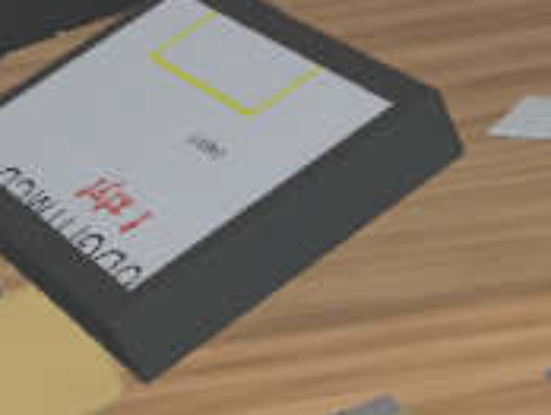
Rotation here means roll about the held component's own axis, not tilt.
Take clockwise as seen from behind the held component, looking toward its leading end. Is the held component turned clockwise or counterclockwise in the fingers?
Clockwise

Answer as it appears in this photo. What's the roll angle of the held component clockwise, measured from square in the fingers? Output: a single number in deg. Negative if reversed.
-13
